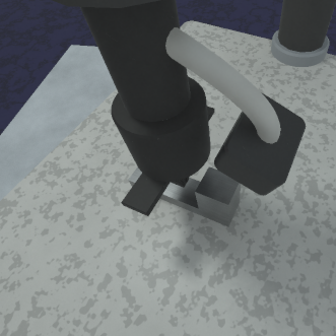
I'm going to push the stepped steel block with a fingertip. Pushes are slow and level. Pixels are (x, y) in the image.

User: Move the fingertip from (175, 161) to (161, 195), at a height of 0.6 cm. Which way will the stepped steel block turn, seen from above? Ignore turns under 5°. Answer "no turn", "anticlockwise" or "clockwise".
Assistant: anticlockwise
